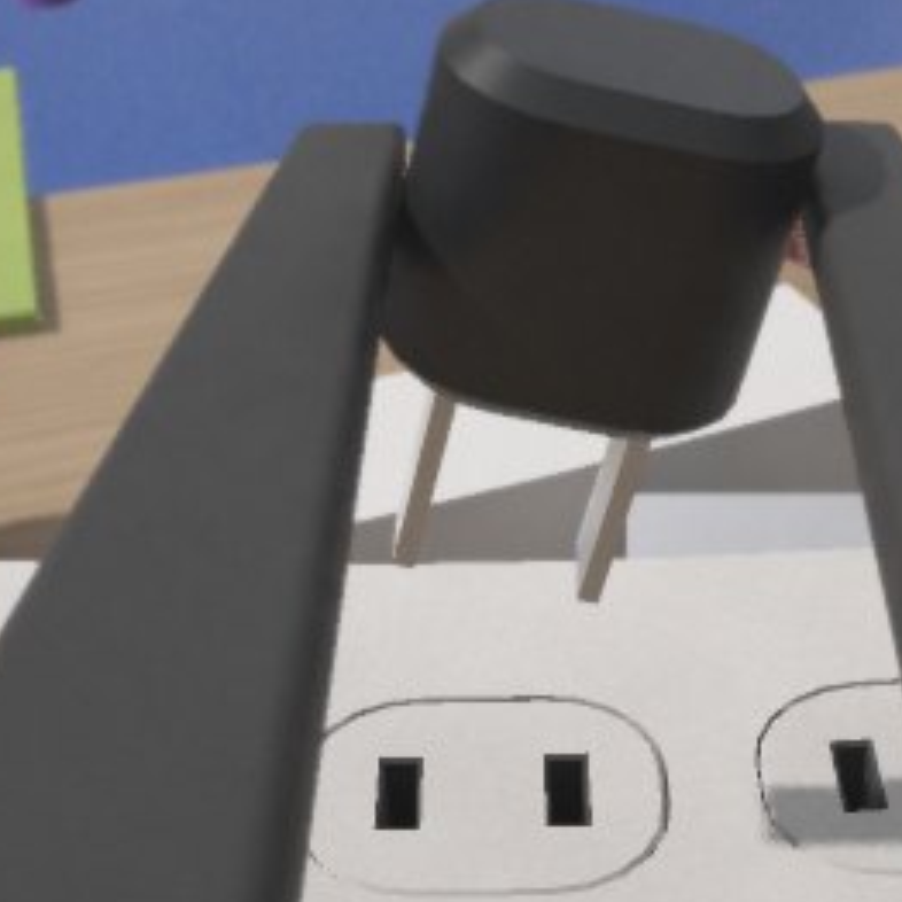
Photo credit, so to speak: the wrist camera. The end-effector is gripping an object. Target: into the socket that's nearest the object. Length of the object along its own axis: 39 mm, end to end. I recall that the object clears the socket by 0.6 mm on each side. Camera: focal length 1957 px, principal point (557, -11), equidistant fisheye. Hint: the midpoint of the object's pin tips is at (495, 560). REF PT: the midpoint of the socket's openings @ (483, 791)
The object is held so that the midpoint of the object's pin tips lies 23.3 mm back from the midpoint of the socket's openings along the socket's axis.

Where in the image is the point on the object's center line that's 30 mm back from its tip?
(604, 183)
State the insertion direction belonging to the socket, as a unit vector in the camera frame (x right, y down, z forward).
[0.01, 0.94, 0.34]
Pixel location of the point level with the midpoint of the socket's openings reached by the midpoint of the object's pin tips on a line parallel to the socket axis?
(505, 804)
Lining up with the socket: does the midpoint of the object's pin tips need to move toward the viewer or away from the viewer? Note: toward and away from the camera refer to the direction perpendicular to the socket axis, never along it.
Away
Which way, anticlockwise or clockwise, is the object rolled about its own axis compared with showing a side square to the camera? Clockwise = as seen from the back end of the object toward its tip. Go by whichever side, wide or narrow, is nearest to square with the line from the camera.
Anticlockwise
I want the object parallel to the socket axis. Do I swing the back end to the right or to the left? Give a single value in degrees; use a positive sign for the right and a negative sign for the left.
-14
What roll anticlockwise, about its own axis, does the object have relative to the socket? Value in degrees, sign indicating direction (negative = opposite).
-1
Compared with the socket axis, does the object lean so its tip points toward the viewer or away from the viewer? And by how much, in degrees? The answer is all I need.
Away, 2°
